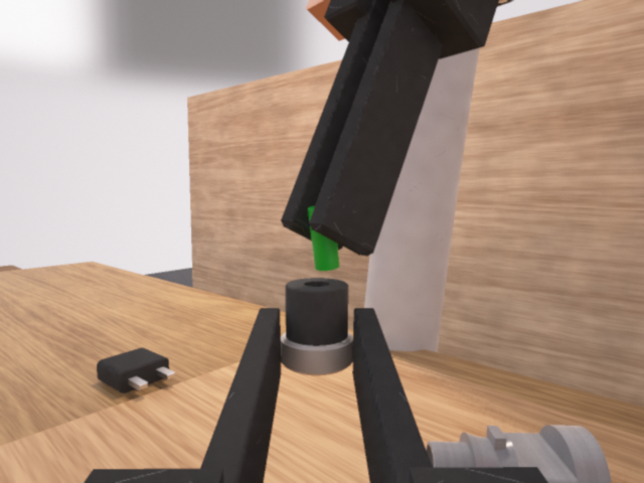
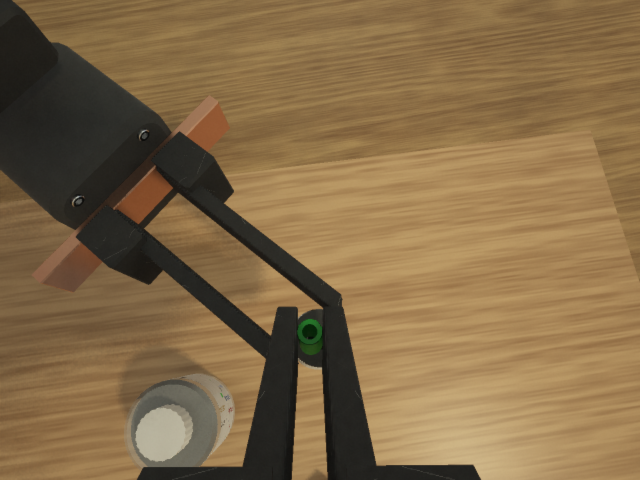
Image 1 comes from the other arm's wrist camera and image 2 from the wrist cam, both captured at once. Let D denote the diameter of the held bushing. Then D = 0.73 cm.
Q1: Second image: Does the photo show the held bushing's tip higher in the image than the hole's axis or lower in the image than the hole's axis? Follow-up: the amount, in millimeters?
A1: 2 mm lower
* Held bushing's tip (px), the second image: (311, 343)
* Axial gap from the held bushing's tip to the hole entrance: 5 mm
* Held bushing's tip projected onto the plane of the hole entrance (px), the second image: (311, 343)
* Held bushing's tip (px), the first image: (327, 267)
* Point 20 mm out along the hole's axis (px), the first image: (316, 216)
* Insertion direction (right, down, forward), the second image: [-0.02, 0.25, 0.97]
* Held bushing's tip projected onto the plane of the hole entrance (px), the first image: (327, 284)
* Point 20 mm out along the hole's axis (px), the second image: (320, 336)
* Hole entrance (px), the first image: (316, 283)
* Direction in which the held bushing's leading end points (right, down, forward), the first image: [0.11, 0.97, 0.23]
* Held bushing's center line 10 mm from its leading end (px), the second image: (310, 337)
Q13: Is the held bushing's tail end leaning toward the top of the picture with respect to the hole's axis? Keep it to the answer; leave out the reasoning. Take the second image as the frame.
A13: Yes
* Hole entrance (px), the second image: (319, 337)
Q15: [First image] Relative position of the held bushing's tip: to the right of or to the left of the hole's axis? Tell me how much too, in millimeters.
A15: 3 mm right
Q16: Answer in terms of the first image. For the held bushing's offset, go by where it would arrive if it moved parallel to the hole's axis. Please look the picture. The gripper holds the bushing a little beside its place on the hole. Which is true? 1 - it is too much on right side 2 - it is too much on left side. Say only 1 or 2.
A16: 1
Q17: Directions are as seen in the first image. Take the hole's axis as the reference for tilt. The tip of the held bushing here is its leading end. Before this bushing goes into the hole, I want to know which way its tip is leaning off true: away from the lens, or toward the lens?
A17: Away from the lens
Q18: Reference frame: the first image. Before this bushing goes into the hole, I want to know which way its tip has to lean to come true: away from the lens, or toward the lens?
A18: Toward the lens
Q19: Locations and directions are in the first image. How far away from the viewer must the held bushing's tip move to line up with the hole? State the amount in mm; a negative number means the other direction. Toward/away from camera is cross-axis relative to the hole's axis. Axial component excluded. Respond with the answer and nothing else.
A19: 1
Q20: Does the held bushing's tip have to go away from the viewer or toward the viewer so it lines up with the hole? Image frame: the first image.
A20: Away
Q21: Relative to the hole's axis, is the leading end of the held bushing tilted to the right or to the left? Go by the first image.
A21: Right
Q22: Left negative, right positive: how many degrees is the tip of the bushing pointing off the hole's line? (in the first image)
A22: 6°
